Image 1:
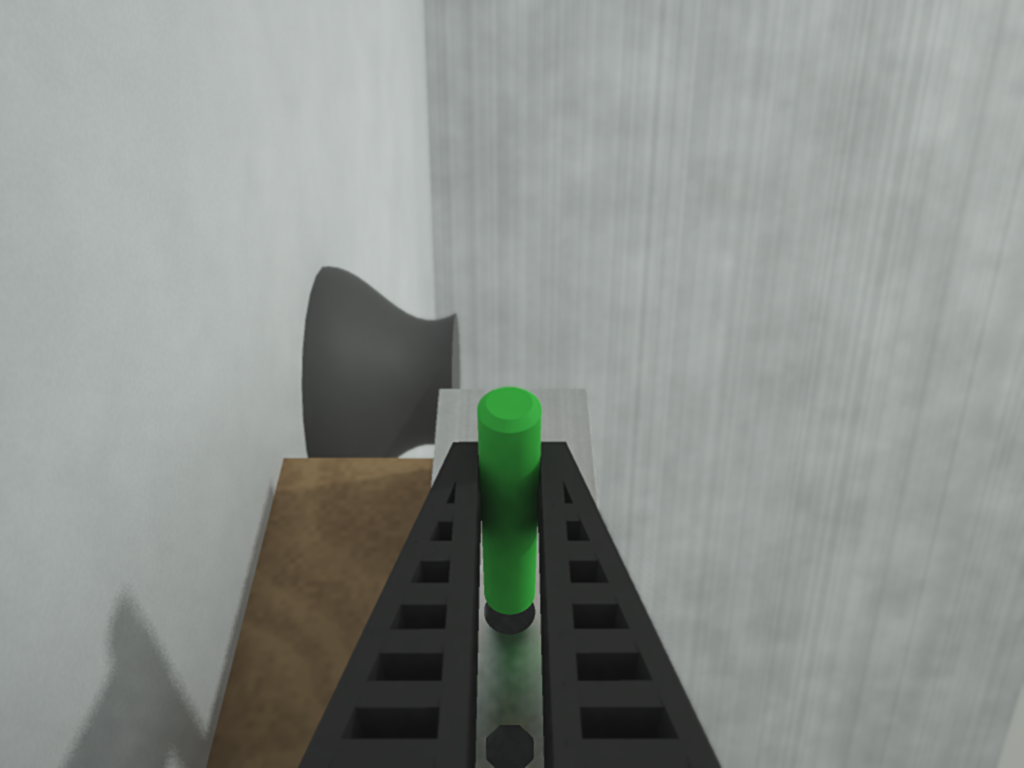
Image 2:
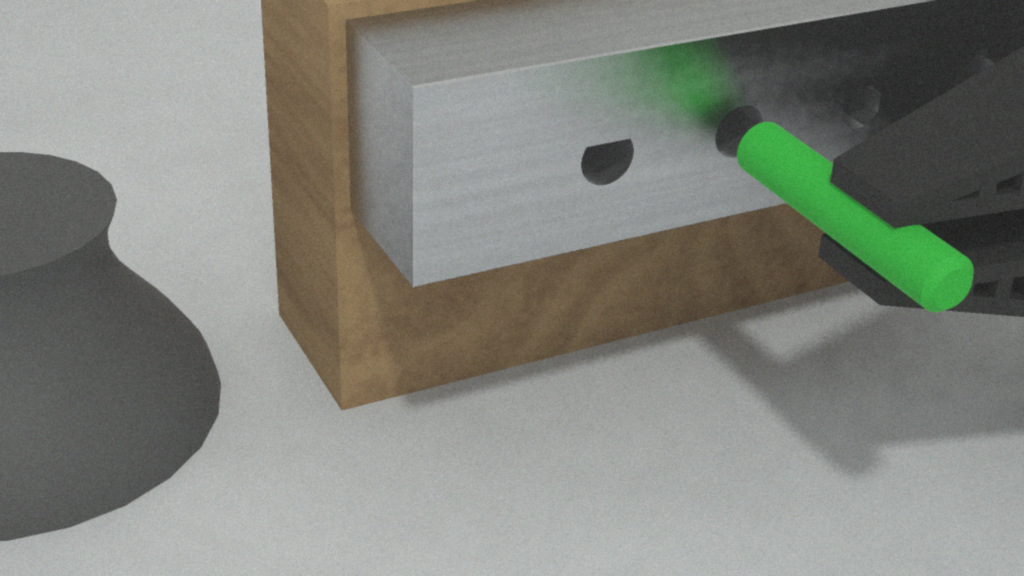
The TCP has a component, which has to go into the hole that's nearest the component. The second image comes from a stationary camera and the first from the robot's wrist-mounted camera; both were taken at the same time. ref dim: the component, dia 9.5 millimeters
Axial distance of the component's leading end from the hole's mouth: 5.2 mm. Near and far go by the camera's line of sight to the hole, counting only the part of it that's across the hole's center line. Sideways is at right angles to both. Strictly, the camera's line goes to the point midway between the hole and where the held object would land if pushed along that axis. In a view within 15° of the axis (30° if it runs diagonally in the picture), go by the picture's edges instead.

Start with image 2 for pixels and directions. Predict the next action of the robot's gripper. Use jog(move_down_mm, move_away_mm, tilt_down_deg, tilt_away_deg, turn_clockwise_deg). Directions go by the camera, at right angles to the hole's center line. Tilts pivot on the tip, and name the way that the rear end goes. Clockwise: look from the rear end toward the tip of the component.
jog(0.0, 0.1, 0, 0, 0)
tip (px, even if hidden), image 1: (509, 595)
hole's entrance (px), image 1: (509, 611)
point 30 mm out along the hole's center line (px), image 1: (509, 513)
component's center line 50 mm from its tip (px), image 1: (509, 405)
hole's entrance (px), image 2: (739, 131)
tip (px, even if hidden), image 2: (756, 144)
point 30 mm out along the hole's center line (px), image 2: (844, 209)
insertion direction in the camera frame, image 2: [-0.44, -0.48, 0.76]
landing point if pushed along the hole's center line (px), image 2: (739, 131)
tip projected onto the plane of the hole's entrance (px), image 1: (509, 610)
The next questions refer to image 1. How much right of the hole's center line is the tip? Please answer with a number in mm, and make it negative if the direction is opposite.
0.0
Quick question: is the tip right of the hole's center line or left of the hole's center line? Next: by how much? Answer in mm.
0.0 mm
